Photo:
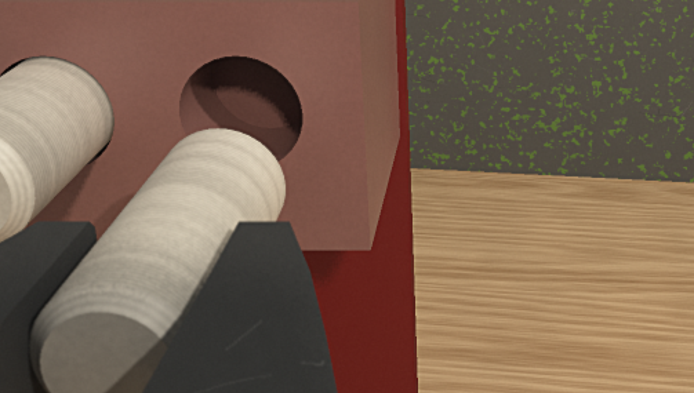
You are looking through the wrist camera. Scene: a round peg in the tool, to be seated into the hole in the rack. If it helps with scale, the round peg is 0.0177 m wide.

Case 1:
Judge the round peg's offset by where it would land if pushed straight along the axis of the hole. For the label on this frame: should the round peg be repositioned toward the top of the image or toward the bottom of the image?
Top
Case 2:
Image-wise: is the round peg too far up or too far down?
Too far down
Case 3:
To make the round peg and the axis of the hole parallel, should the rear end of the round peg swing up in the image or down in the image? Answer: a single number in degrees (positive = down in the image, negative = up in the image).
0
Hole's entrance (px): (241, 114)
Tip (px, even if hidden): (227, 179)
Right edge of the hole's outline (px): (302, 114)
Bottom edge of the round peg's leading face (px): (231, 221)
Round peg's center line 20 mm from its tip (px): (183, 249)
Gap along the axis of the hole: 10 mm
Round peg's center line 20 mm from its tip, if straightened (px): (183, 249)
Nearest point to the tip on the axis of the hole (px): (223, 140)
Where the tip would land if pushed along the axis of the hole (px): (244, 151)
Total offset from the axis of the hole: 6 mm
